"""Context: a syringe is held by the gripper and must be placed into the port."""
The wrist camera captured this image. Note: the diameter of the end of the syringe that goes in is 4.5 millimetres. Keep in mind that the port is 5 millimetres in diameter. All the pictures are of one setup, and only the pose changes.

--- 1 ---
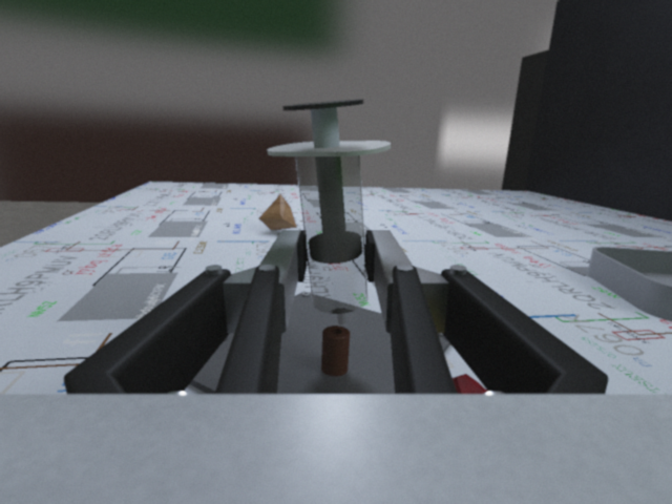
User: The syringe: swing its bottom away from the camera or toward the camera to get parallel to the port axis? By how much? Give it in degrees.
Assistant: 6° toward
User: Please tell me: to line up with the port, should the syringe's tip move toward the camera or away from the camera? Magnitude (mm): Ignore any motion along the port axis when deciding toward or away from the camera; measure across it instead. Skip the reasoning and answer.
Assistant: 8 mm toward
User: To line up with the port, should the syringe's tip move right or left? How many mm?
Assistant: 2 mm left
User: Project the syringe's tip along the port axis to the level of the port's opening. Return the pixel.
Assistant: x=342, y=323
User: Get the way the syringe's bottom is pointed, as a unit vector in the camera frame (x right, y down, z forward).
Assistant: [0.08, 0.93, 0.37]
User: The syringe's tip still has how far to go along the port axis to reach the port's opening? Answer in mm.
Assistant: 0 mm

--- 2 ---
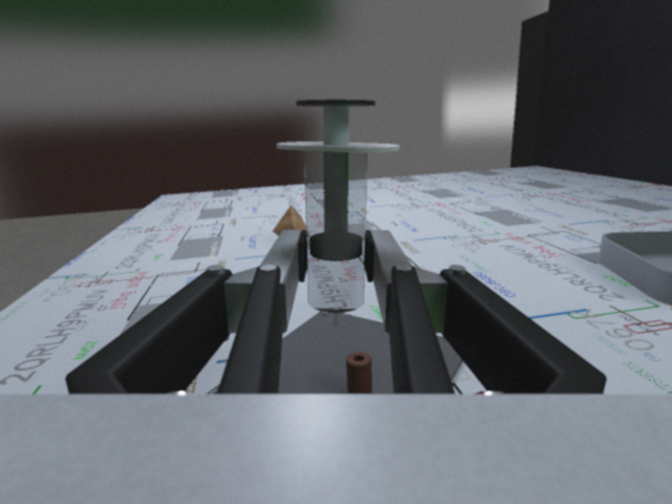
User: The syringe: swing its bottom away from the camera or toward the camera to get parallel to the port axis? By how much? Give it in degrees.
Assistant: 0°
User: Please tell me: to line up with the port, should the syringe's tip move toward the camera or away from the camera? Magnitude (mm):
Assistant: 3 mm away
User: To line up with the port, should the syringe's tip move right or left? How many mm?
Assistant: 9 mm right
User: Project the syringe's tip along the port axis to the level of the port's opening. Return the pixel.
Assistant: x=338, y=362
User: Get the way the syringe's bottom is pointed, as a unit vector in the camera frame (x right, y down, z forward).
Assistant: [0.00, 0.95, 0.31]
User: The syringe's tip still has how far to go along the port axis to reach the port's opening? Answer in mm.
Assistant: 19 mm

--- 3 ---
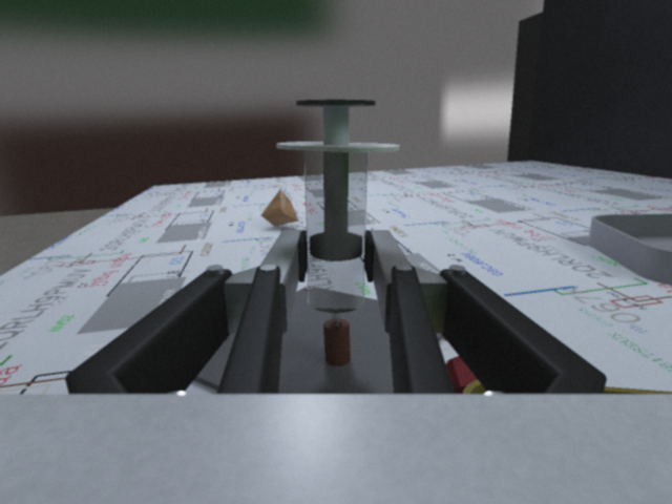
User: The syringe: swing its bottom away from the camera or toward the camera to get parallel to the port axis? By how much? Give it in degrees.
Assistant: 0°
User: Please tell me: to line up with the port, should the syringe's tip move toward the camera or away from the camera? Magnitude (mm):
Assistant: 3 mm away
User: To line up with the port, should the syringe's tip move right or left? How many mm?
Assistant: 0 mm
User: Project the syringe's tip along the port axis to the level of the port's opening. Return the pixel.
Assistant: x=336, y=327
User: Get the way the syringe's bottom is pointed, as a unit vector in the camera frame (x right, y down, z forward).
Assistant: [0.00, 0.95, 0.31]
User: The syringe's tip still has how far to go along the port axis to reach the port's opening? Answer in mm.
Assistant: 1 mm

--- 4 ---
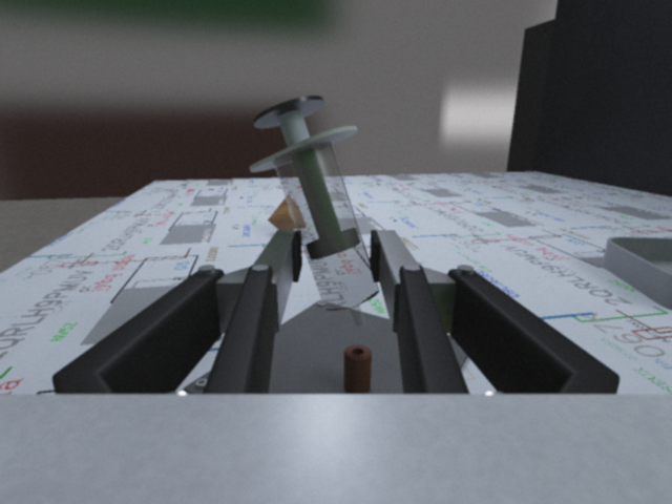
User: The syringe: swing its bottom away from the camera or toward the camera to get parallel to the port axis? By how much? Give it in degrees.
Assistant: 9° away
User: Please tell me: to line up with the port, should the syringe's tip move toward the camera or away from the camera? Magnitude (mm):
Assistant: 2 mm toward
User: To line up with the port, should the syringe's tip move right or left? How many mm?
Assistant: 1 mm left
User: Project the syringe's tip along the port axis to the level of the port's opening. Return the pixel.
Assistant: x=360, y=349
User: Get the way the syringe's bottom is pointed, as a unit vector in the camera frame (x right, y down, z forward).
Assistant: [0.32, 0.94, 0.12]
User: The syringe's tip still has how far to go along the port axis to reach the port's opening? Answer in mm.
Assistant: 12 mm

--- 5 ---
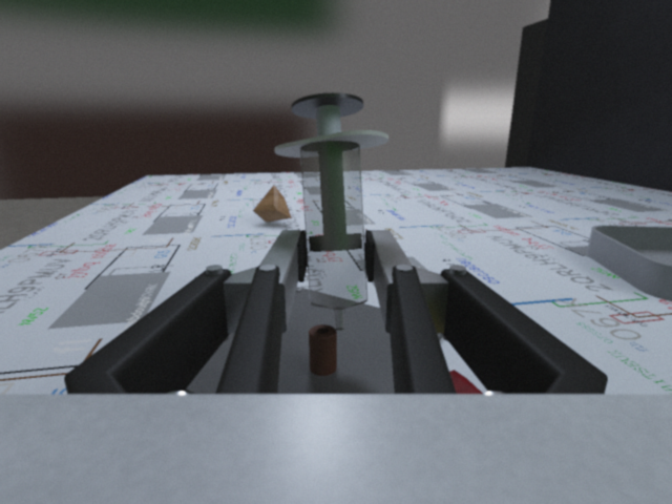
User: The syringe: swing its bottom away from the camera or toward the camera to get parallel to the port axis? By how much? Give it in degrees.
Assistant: 15° away
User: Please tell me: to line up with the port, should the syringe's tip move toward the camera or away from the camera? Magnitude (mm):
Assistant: 1 mm away
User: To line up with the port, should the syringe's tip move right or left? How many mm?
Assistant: 7 mm left
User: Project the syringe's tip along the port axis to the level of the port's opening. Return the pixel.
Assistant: x=340, y=331
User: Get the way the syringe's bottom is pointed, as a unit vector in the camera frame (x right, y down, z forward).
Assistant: [0.06, 1.00, 0.06]
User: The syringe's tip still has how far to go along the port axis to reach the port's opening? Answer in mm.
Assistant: 1 mm

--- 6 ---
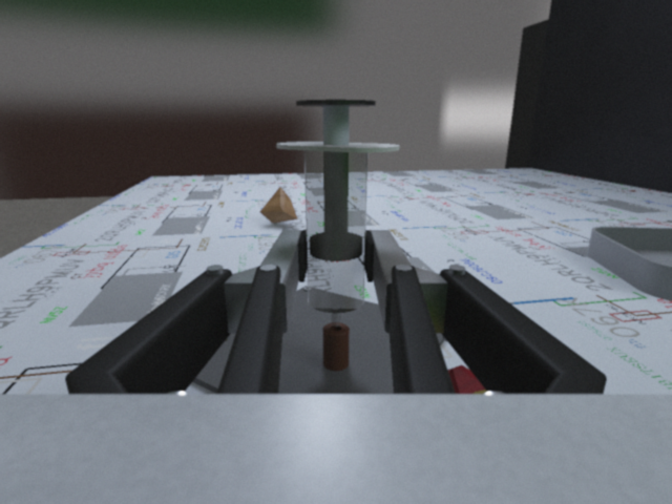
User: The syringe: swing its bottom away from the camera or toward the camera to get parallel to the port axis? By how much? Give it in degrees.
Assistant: 0°
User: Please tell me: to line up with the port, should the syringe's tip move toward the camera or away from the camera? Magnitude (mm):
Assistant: 0 mm
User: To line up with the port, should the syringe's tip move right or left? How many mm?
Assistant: 0 mm
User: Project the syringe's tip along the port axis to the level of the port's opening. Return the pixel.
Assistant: x=336, y=328
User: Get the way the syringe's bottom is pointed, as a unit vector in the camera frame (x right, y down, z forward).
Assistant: [0.00, 0.95, 0.31]
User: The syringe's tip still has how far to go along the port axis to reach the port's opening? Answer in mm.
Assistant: 2 mm

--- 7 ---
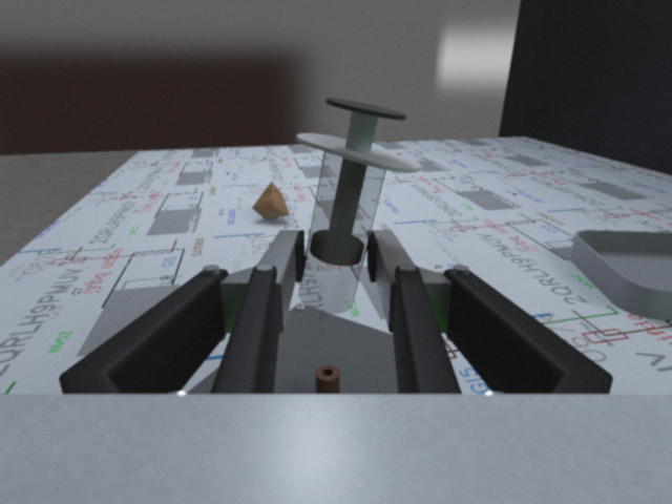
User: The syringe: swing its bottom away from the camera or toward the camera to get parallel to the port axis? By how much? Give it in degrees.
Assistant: 0°
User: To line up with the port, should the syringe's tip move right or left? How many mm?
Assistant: 2 mm right
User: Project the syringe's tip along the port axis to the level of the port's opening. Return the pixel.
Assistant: x=322, y=372
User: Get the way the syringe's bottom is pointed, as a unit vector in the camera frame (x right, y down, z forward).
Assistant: [-0.19, 0.89, 0.41]
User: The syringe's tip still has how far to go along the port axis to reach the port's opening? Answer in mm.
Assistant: 29 mm

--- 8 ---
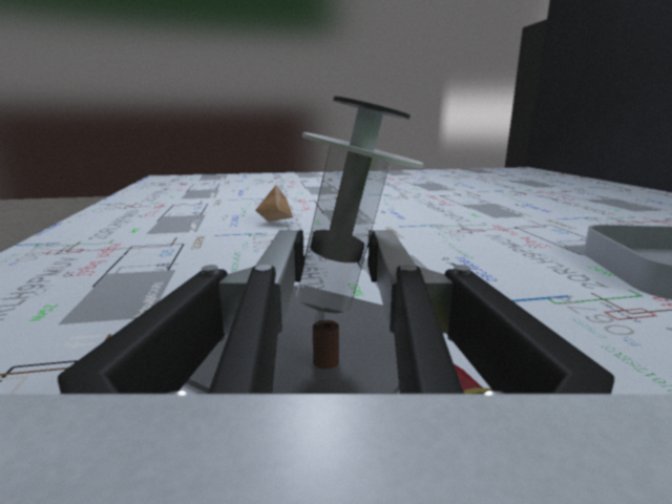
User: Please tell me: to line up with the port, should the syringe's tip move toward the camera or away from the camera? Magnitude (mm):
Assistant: 2 mm toward
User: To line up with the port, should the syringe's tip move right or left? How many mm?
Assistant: 3 mm right
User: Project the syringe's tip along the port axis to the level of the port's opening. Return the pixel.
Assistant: x=318, y=323
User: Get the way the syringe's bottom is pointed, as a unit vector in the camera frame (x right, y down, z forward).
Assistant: [-0.23, 0.92, 0.30]
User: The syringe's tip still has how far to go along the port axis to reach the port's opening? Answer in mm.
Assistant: 1 mm
